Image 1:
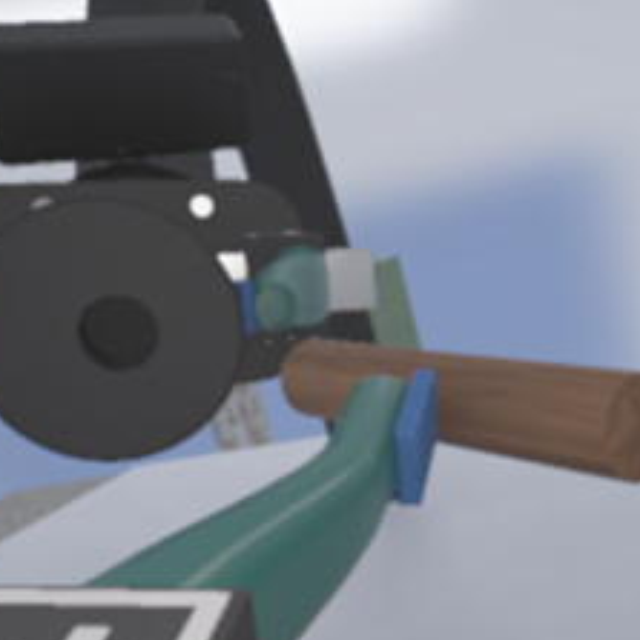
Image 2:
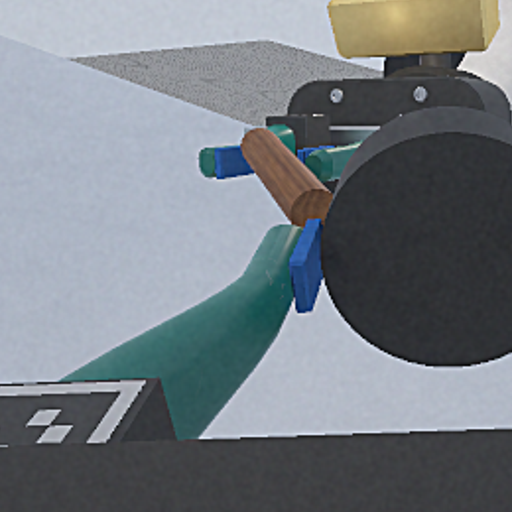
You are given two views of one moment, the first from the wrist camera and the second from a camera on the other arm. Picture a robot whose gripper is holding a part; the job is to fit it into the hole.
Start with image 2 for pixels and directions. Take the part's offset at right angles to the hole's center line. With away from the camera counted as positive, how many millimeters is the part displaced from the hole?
12.8 mm

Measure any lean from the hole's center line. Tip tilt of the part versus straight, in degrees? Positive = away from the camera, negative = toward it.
-6.0°

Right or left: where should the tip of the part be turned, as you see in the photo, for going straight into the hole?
left

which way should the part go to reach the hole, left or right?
right

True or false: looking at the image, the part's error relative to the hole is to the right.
False

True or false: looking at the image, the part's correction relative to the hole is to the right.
True
